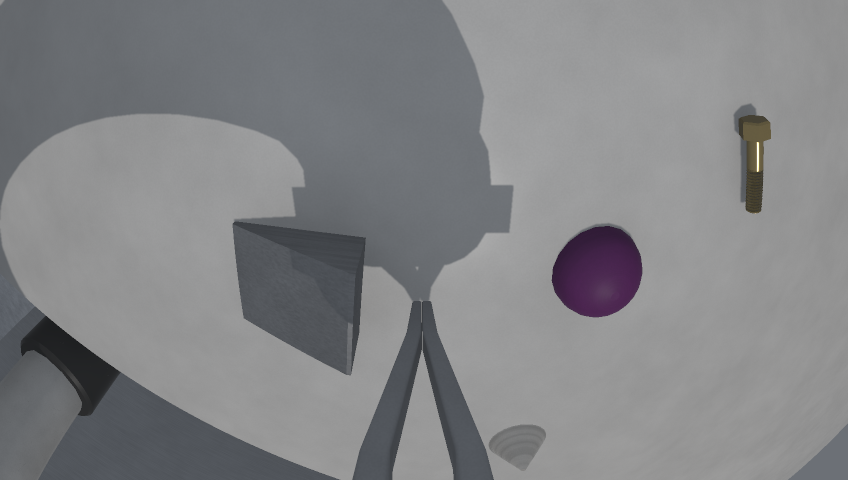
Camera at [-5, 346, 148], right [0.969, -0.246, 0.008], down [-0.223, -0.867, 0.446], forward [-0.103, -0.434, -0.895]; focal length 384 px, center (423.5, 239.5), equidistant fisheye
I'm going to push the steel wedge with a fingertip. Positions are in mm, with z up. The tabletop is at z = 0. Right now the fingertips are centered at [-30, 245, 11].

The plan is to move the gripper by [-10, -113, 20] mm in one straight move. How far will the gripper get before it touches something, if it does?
All the way
